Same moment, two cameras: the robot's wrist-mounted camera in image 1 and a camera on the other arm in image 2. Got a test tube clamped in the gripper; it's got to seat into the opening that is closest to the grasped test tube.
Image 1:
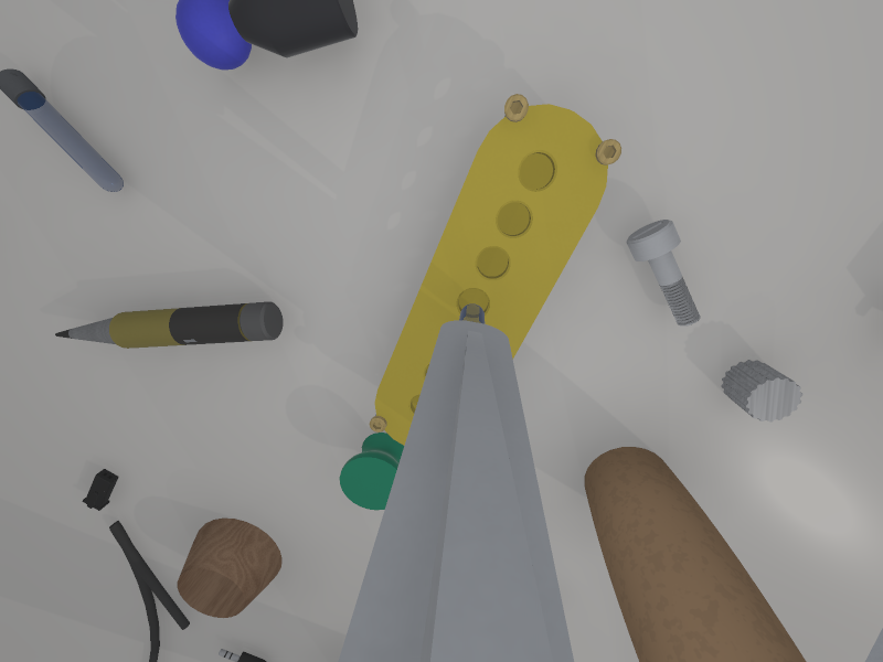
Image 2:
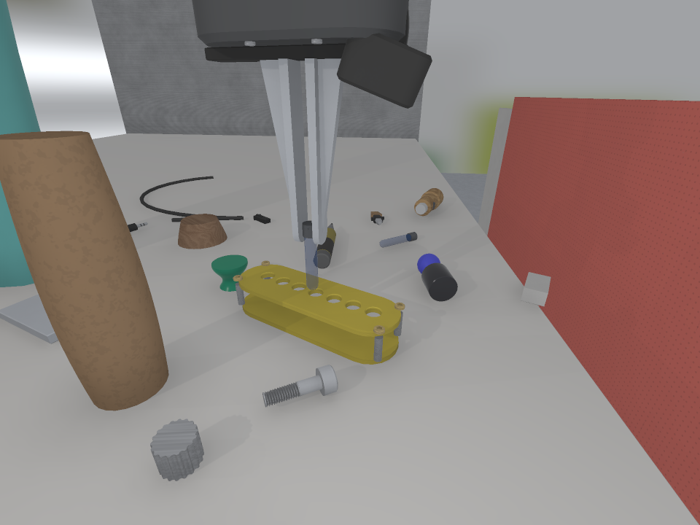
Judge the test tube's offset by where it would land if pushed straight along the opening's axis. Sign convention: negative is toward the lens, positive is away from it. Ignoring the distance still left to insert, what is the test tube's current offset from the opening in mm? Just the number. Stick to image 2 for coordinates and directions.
1

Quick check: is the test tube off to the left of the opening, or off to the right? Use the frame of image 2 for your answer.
It's off to the left.

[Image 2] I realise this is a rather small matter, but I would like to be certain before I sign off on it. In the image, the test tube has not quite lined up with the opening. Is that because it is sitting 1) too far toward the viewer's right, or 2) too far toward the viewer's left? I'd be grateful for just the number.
2

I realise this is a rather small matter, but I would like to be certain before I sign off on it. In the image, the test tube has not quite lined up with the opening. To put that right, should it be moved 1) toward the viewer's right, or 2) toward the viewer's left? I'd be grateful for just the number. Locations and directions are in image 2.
1
